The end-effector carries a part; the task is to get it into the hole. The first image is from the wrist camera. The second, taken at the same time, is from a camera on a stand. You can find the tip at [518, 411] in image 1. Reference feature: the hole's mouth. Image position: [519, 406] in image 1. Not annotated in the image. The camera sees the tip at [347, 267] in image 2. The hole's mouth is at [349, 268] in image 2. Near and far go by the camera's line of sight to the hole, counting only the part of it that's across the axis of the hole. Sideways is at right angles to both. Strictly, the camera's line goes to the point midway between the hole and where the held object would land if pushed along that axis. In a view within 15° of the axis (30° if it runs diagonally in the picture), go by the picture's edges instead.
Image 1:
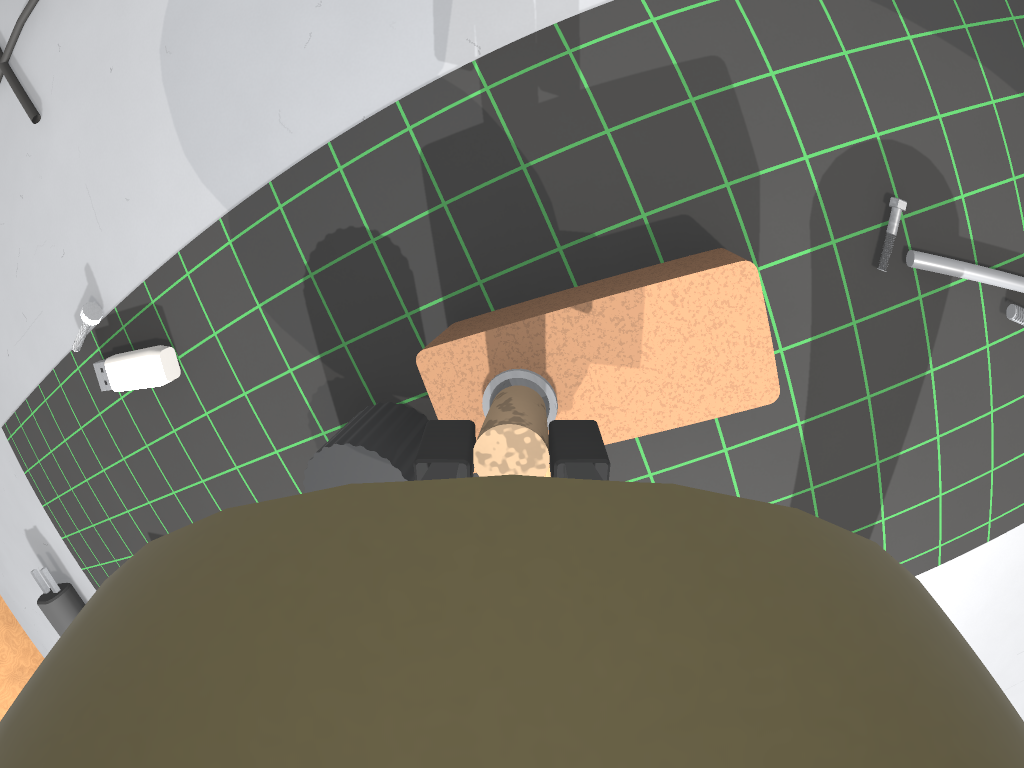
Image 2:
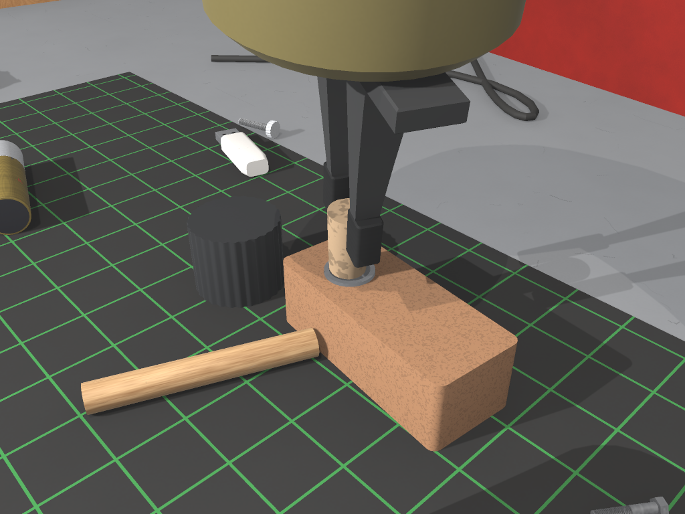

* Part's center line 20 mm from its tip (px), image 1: [511, 452]
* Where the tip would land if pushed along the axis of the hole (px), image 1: [519, 409]
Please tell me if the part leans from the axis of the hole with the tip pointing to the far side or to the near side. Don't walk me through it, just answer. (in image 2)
Far side
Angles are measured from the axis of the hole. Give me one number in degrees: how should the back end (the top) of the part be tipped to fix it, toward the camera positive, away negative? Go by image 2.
-6°
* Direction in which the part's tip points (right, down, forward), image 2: [-0.03, 0.77, 0.63]
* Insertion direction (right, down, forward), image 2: [0.00, 0.83, 0.55]
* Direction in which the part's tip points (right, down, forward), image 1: [0.08, -0.35, 0.93]
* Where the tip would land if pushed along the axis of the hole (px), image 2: [347, 269]
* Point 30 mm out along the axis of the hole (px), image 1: [490, 472]
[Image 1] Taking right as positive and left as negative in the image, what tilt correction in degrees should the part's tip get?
6°
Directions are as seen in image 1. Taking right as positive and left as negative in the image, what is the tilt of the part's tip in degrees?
-6°
